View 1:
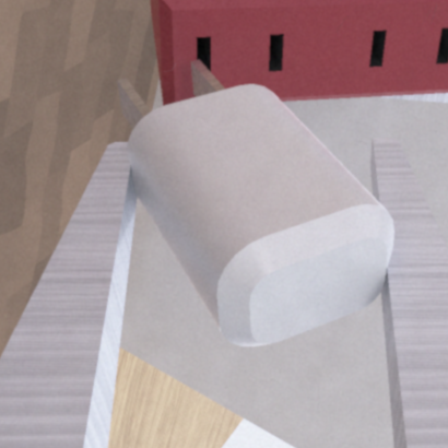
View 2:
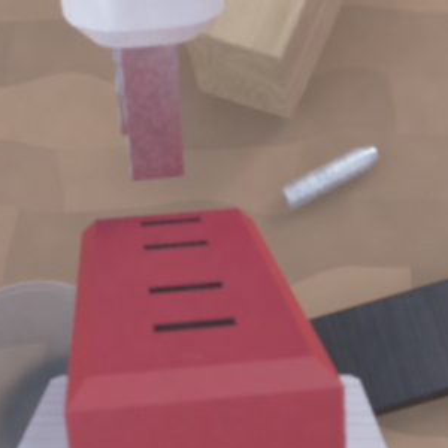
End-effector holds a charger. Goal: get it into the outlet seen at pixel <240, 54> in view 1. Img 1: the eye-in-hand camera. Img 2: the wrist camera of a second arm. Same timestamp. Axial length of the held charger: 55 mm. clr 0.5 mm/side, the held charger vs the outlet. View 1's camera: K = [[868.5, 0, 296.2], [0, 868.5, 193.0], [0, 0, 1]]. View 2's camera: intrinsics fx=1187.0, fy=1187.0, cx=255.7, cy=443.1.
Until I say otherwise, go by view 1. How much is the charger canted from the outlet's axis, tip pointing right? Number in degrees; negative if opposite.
-17
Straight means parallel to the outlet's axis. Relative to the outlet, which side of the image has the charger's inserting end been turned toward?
Left
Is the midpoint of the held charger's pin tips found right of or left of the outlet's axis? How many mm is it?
14.4 mm left
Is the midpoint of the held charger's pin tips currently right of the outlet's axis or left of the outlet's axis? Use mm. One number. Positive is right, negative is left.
-14.4
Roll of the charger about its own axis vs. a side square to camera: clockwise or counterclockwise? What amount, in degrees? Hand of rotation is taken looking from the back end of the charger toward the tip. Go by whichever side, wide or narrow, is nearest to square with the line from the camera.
27 degrees clockwise
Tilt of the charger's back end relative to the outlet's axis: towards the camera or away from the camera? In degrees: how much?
3 degrees away
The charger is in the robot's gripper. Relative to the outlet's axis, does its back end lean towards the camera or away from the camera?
away
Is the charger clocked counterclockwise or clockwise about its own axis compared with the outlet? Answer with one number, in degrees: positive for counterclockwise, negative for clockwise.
4
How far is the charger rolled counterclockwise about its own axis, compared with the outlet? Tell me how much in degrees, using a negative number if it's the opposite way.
4
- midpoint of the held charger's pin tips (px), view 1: (160, 85)
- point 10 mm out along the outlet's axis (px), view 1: (248, 82)
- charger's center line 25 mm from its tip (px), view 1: (220, 163)
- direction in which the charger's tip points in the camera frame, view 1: [-0.46, -0.54, 0.70]
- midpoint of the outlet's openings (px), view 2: (173, 232)
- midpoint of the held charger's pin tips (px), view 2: (151, 154)
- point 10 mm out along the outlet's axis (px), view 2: (165, 145)
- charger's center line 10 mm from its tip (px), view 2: (145, 77)
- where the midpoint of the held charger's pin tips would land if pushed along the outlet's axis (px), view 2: (156, 209)
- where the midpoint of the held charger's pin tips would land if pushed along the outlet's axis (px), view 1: (157, 65)
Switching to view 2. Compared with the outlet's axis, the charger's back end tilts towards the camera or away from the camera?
towards
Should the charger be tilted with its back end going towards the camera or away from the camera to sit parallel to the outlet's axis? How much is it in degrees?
17 degrees away
